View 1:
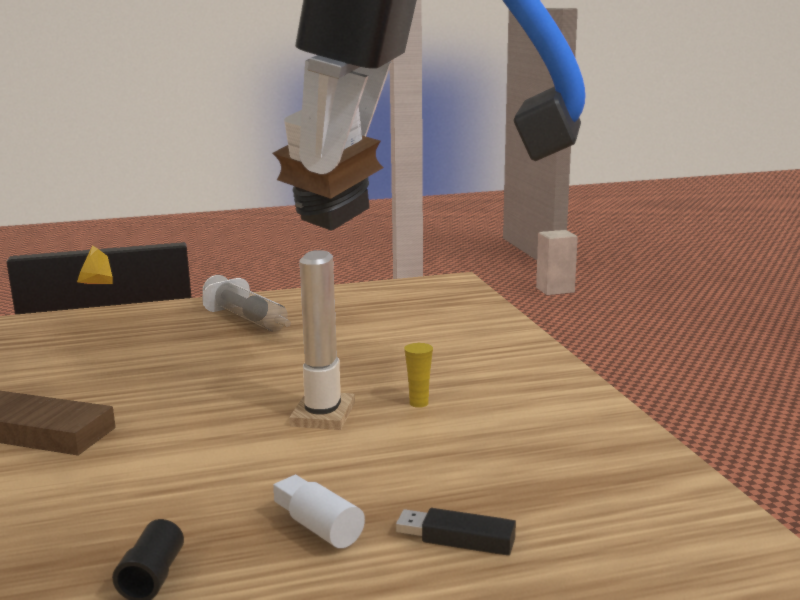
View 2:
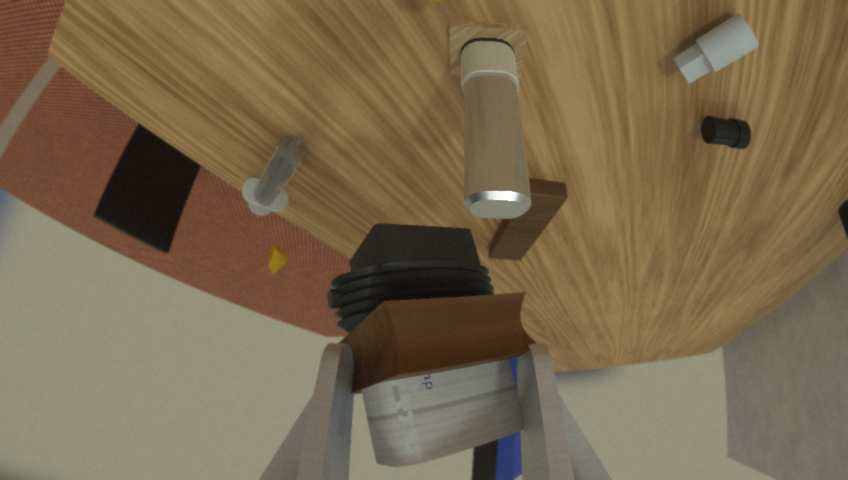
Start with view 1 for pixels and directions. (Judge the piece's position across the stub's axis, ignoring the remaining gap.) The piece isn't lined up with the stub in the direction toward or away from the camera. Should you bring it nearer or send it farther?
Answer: Nearer
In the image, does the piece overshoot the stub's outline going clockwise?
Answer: Yes.
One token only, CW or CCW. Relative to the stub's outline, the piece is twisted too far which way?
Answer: CW
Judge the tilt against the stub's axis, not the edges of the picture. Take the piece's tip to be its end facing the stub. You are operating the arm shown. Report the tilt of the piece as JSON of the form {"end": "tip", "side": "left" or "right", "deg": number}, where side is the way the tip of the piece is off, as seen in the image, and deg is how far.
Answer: {"end": "tip", "side": "right", "deg": 5}
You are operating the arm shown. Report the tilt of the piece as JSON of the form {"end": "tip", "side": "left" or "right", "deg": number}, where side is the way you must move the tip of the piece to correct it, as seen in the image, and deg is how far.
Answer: {"end": "tip", "side": "left", "deg": 5}
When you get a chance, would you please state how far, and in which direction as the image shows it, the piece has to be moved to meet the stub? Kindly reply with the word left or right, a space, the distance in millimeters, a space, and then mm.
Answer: left 11.4 mm
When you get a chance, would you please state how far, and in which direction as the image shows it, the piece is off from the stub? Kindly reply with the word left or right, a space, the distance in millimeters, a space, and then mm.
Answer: right 11.4 mm
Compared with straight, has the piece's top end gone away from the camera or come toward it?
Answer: Toward
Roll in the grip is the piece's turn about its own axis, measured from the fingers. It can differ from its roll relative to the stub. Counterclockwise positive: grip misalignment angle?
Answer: -29°
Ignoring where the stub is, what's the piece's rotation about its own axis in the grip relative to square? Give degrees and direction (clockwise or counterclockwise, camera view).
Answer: 29° clockwise
